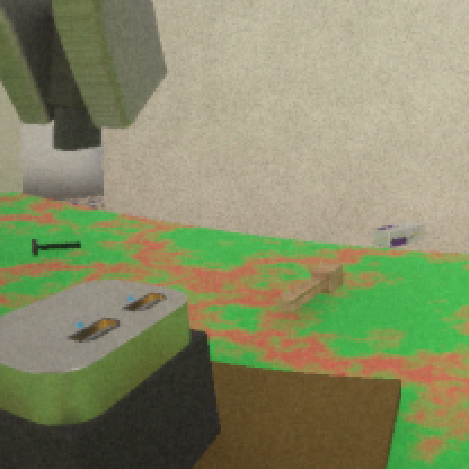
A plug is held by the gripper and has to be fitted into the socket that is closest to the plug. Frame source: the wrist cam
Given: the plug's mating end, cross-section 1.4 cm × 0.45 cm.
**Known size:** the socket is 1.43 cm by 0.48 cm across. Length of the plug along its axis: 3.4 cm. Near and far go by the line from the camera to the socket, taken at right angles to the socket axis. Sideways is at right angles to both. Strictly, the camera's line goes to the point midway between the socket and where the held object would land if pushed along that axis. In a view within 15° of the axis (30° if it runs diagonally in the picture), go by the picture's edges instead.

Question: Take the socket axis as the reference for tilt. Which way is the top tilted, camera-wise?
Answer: Toward the camera.
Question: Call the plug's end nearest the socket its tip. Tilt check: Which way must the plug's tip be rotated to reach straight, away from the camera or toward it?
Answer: The tip must be rotated 6° toward the camera.
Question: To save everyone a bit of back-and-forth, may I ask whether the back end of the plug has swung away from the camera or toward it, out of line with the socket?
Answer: Toward
